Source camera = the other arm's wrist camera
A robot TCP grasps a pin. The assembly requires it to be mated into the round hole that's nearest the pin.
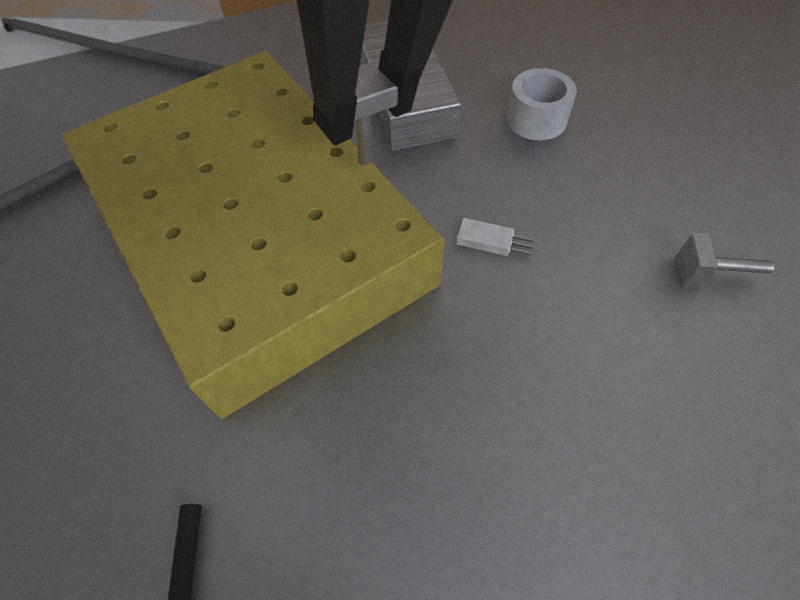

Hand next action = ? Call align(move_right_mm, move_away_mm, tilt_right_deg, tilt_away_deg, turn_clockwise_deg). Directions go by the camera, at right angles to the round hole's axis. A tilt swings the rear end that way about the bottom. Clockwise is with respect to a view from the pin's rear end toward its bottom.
align(0.0, -0.1, -4, -3, 0)

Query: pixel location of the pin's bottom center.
[364, 160]

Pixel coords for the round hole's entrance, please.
[367, 186]

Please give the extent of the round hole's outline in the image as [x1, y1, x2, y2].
[361, 181, 374, 191]

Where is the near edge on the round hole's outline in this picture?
[368, 191]

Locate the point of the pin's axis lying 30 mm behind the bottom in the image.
[362, 86]

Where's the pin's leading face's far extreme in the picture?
[364, 156]

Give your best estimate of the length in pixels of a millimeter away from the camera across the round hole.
1.9

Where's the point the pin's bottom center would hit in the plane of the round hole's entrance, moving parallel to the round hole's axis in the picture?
[367, 186]
